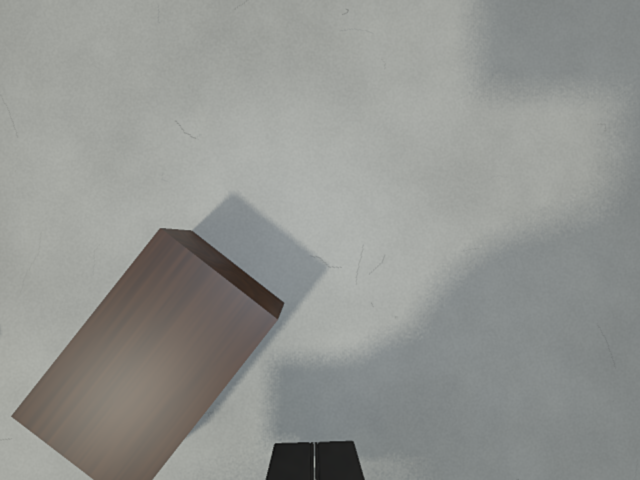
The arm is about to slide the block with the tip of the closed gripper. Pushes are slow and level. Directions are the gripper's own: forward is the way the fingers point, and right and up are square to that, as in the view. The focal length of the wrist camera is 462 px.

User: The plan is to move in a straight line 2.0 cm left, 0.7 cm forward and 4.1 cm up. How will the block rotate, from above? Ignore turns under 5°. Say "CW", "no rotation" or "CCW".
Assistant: CCW

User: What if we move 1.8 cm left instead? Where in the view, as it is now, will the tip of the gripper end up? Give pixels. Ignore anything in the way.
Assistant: (246, 469)
